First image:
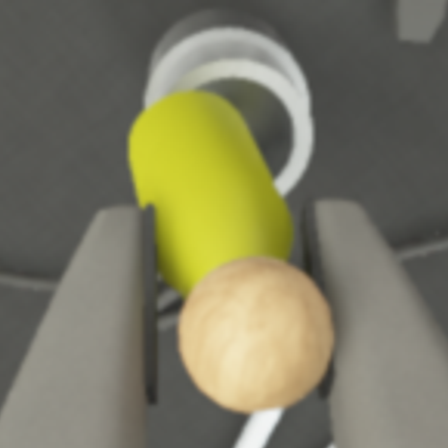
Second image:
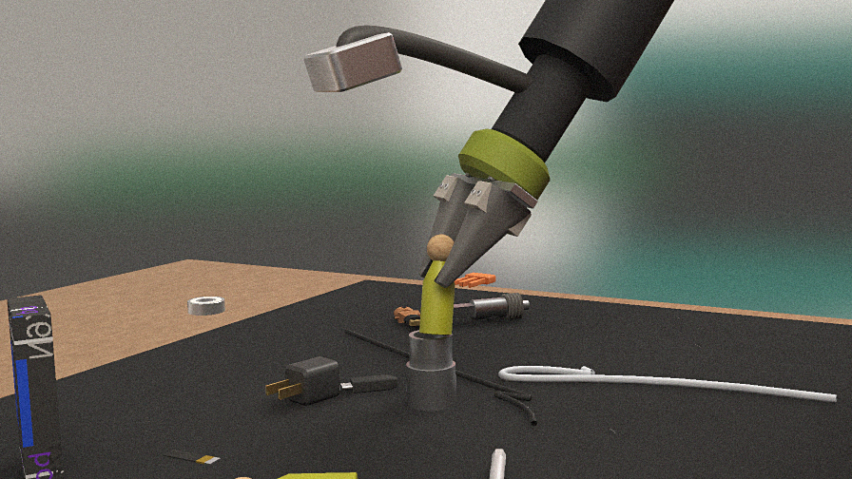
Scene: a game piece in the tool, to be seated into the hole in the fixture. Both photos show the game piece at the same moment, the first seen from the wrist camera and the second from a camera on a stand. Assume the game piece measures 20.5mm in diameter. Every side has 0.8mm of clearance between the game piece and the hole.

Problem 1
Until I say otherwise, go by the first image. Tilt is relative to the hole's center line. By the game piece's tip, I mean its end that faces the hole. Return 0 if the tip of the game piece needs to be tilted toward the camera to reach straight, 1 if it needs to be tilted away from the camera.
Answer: 1

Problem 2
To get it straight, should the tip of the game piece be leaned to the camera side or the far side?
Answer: Lean it 9° to the far side.

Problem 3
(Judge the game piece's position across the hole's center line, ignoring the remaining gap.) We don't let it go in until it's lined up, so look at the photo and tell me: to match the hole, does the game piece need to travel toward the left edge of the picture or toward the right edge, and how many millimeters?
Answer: Toward the right edge, 7.7 mm

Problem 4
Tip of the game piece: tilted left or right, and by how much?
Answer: Left by 7°

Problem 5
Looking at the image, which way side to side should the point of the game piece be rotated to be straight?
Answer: Right
